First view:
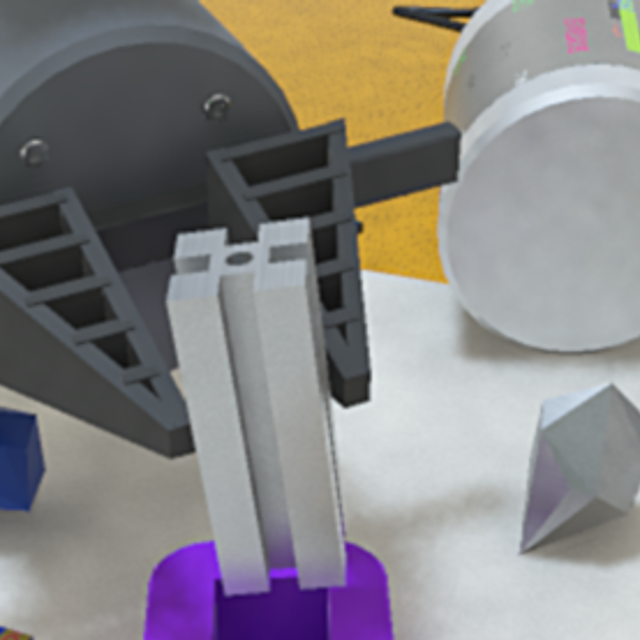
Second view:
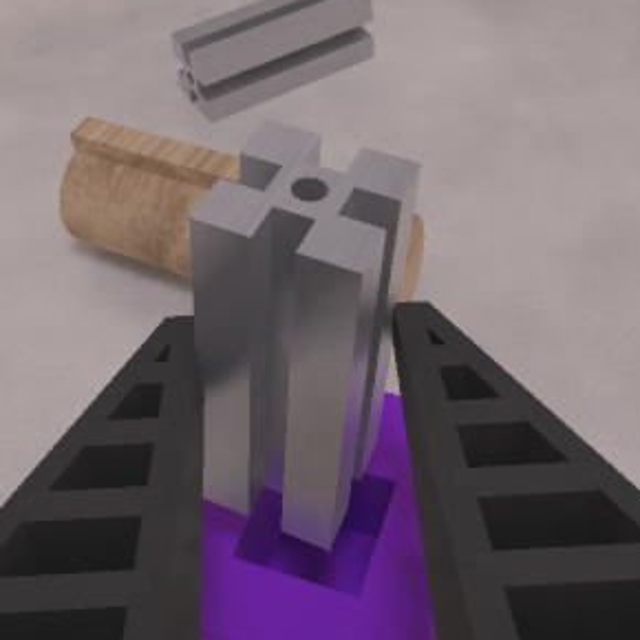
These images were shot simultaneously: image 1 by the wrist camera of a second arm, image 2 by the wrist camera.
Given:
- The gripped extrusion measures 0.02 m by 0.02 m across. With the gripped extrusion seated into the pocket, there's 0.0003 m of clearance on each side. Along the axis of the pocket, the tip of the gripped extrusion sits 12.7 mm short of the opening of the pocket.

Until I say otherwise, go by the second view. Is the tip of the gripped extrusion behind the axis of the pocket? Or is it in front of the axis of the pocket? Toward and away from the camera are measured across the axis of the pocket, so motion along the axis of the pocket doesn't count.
Behind

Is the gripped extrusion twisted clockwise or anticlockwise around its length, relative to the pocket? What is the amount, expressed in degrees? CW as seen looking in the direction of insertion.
Clockwise, 3°

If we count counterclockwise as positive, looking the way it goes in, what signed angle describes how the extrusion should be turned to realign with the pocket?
3°

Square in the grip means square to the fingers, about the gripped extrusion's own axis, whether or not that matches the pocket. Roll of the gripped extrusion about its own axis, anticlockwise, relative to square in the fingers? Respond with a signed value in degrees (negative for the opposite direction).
-26

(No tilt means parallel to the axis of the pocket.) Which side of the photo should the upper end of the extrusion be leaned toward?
The left.

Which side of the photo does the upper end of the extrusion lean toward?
The right.

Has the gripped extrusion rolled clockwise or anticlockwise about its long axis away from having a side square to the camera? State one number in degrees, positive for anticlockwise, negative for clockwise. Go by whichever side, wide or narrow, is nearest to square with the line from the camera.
-20

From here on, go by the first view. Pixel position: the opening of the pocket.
(271, 612)

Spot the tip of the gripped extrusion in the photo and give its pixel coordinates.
(286, 552)

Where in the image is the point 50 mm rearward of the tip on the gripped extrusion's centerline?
(244, 291)

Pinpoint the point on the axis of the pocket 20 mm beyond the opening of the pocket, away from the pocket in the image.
(269, 517)

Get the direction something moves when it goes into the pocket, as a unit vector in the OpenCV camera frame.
[0.07, 0.76, 0.65]

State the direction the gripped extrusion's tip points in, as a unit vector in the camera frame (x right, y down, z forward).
[0.19, 0.72, 0.67]

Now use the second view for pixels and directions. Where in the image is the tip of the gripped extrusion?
(292, 469)

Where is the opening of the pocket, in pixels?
(316, 518)

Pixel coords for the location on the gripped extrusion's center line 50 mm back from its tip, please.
(307, 225)

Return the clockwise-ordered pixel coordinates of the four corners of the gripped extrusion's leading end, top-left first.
(259, 398), (376, 442), (329, 550), (202, 497)

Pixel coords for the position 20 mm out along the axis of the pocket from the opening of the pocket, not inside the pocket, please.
(306, 445)

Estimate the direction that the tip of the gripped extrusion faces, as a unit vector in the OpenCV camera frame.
[-0.02, 0.74, 0.67]

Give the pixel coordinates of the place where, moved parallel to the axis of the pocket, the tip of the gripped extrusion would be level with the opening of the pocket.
(298, 514)

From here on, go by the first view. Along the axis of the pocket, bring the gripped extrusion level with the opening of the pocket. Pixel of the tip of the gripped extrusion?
(287, 611)
